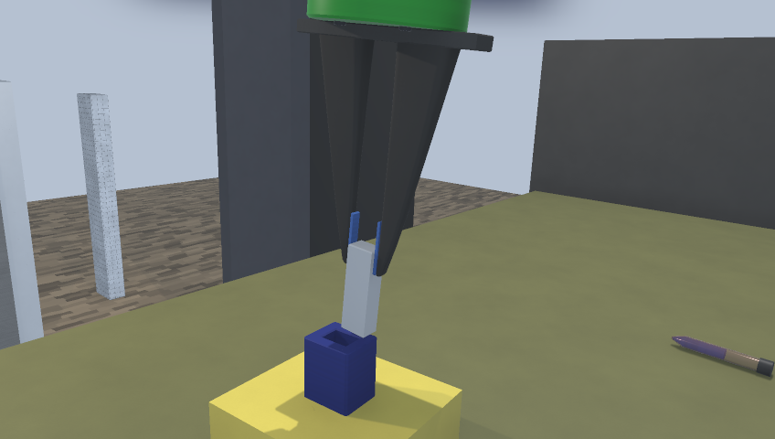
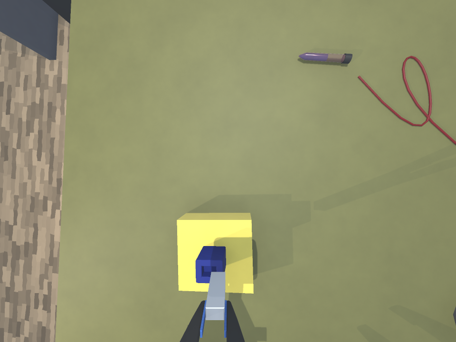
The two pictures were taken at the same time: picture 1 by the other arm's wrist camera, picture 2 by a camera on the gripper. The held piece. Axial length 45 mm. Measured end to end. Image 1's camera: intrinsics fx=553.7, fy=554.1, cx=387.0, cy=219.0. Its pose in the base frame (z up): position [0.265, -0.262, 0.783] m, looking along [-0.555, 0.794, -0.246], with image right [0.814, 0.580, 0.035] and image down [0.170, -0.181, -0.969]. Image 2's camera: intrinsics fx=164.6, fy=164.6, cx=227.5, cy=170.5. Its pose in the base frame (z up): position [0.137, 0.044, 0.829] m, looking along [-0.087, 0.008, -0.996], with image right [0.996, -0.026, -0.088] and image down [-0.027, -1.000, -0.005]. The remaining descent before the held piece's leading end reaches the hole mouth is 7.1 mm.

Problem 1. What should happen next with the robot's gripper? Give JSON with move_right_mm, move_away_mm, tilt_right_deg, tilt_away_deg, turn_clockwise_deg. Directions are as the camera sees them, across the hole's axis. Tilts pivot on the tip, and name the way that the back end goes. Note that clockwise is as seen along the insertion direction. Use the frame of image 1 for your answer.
{"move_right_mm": -8.9, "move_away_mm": 6.8, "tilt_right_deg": -4, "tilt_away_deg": 3, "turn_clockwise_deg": -2}
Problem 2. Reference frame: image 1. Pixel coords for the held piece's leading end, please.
[358, 330]
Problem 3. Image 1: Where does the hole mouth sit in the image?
[340, 336]
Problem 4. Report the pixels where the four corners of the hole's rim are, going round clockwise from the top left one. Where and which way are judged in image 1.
[321, 336], [335, 328], [359, 337], [345, 345]
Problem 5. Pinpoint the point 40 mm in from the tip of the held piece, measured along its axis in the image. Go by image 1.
[365, 255]
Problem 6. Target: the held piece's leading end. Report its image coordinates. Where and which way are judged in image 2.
[218, 276]
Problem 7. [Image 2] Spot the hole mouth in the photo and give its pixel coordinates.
[209, 271]
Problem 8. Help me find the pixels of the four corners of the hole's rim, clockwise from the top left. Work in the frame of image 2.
[201, 266], [216, 266], [216, 277], [201, 277]
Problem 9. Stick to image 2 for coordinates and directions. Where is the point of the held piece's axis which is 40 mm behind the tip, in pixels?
[215, 309]
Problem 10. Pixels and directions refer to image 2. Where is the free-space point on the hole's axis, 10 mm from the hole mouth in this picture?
[207, 277]
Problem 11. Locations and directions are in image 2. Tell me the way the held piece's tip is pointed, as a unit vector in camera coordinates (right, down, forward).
[0.00, 0.00, 1.00]
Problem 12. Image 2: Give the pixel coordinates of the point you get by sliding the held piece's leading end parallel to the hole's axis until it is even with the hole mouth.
[219, 272]
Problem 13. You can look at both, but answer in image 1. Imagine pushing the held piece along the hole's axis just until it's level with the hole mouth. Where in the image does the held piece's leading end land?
[358, 343]
